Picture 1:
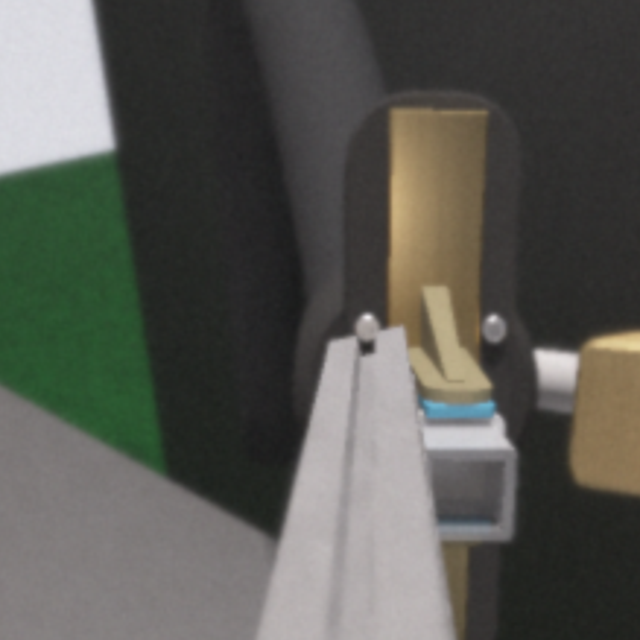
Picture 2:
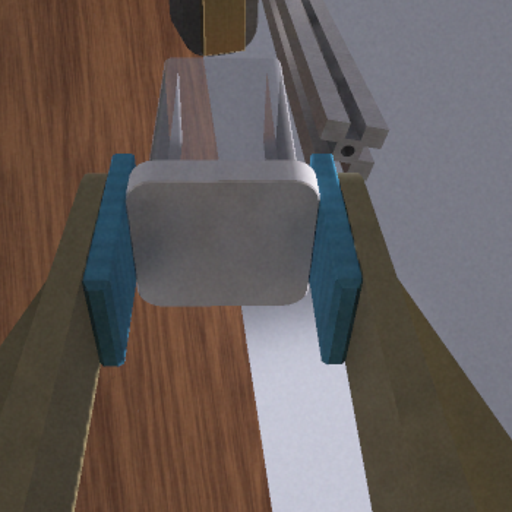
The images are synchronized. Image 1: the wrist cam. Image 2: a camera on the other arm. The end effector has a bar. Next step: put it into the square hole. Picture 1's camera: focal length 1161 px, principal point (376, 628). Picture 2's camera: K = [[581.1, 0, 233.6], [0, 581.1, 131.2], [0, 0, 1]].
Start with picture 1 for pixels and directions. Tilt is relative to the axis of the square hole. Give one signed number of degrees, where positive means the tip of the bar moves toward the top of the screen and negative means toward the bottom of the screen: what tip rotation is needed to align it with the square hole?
-2

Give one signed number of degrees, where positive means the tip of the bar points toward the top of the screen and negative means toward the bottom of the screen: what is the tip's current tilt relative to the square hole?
2

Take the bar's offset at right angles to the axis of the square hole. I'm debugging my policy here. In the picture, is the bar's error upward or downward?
Upward

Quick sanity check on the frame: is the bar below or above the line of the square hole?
Above

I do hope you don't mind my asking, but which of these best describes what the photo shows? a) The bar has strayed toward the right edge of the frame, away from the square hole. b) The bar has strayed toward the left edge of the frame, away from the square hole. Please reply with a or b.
b

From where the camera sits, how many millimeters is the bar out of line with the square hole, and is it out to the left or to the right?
14.4 mm, to the left

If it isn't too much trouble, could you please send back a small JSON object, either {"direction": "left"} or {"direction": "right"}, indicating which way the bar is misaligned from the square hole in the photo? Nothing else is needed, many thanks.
{"direction": "left"}

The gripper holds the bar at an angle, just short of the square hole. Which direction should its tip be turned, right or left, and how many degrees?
Left, 3 degrees

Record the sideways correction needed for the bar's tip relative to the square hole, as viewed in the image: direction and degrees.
Left, 3°

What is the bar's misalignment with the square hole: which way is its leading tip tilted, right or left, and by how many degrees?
Right, 3 degrees

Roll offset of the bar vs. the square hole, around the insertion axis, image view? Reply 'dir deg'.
ccw 13

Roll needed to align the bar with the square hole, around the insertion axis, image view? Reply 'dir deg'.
cw 13

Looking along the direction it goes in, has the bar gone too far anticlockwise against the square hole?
Yes
